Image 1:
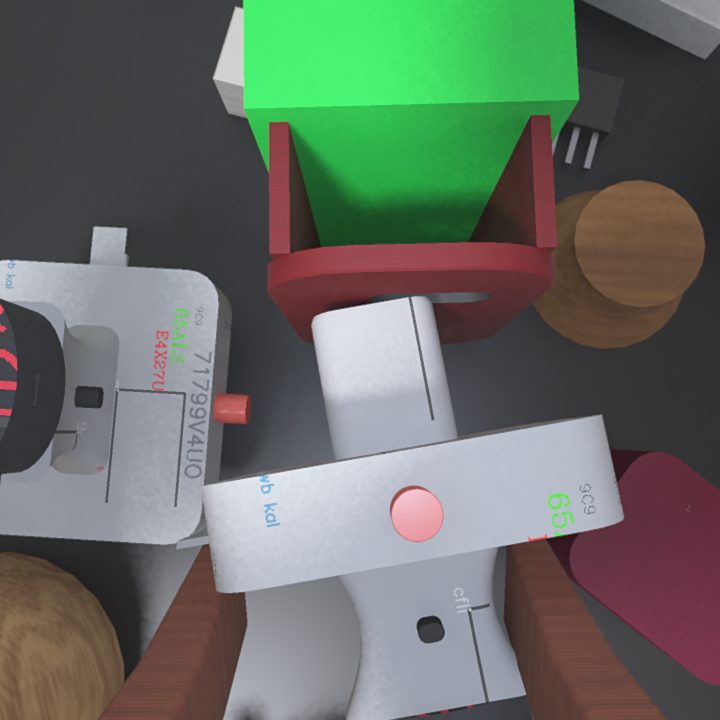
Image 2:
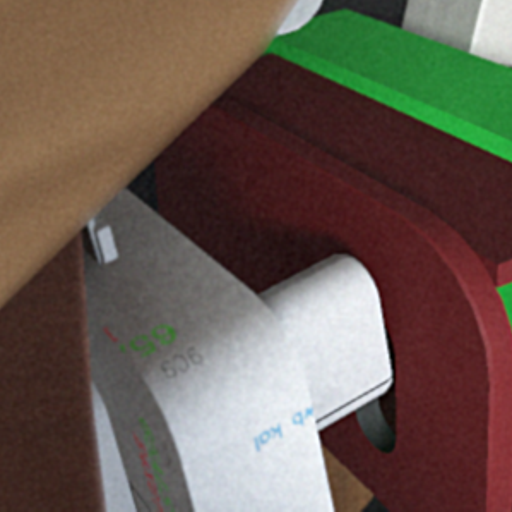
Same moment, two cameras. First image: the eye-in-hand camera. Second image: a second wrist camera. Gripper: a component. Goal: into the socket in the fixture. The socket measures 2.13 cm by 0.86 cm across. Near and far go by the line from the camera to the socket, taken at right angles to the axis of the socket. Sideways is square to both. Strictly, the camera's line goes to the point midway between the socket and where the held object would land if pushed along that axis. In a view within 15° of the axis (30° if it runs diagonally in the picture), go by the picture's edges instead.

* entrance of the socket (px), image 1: (429, 298)
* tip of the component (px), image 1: (370, 308)
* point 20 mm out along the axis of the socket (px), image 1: (433, 414)
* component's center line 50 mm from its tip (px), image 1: (424, 605)
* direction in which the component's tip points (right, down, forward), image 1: [-0.17, -0.98, 0.11]
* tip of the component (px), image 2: (364, 321)
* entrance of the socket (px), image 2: (374, 381)
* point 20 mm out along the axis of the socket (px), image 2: (246, 432)
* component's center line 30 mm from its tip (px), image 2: (167, 429)
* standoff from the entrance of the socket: 1.6 mm
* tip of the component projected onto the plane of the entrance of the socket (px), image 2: (374, 317)
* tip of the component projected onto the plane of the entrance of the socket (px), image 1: (370, 299)
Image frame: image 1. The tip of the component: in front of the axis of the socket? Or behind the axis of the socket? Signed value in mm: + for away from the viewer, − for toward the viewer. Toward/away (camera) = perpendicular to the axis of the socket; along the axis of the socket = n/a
-0.8
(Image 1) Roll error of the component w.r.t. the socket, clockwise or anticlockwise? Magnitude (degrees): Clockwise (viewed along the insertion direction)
0°
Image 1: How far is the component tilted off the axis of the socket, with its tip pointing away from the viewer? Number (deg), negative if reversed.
0
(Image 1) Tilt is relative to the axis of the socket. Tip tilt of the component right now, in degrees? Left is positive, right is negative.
+9°
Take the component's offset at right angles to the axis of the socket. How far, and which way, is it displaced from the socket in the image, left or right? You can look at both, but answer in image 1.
10.2 mm left
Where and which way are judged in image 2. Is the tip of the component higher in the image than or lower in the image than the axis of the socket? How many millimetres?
higher, 7.4 mm
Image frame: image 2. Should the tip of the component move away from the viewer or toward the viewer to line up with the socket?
away
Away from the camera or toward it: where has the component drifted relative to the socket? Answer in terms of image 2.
Toward it
